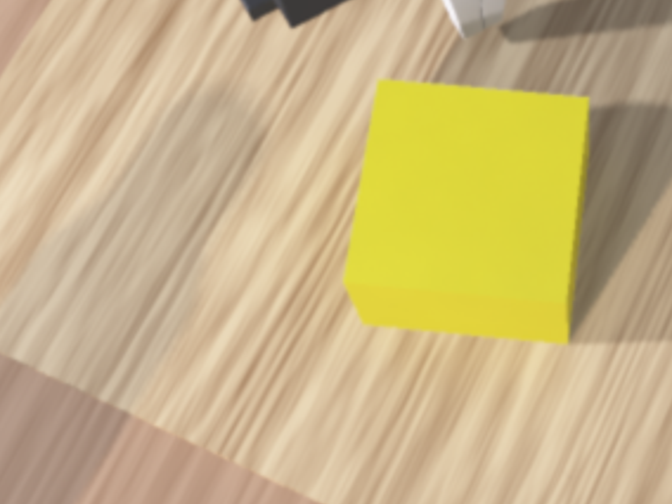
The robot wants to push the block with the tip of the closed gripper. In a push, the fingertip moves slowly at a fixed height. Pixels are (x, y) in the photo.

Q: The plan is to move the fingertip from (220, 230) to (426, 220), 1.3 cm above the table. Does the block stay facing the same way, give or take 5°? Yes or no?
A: Yes
